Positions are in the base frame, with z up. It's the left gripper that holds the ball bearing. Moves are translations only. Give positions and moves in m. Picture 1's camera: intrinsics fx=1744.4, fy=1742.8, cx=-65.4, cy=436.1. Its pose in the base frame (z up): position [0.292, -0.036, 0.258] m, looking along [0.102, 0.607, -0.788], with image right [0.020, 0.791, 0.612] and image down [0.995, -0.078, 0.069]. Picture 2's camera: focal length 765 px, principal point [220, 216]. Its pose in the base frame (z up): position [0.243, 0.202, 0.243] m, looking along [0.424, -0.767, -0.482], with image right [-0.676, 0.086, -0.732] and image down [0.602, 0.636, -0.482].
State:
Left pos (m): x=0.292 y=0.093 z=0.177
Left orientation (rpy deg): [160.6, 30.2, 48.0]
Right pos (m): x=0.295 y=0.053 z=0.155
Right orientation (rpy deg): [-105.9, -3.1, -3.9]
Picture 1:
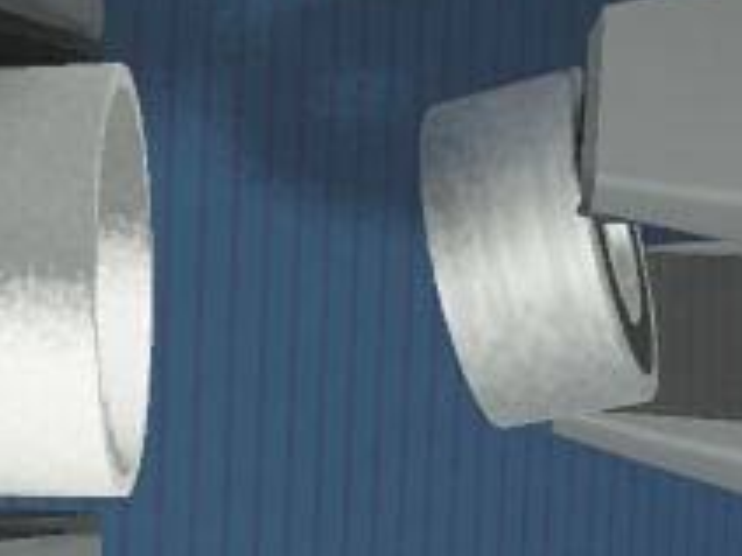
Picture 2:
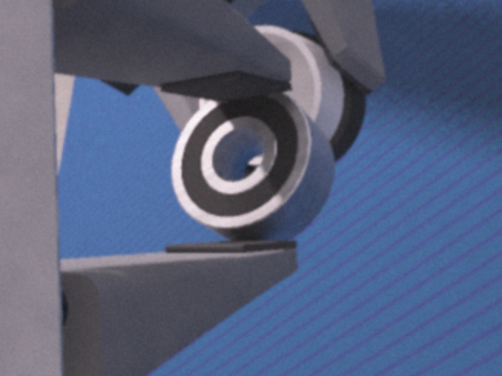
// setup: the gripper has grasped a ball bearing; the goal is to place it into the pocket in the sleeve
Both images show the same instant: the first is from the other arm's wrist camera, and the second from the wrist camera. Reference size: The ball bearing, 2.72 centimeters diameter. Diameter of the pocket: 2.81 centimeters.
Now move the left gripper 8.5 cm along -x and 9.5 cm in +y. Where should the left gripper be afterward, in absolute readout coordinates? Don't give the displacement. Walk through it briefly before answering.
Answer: Now at x=0.292 y=0.093 z=0.177
Move by x=-0.085 y=0.095 z=0.000
x: 0.292 - 0.085 = 0.207
y: 0.093 + 0.095 = 0.188
z: 0.177 + 0.000 = 0.177
Answer: x=0.207 y=0.188 z=0.177
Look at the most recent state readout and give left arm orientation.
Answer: [160.6, 30.2, 48.0]
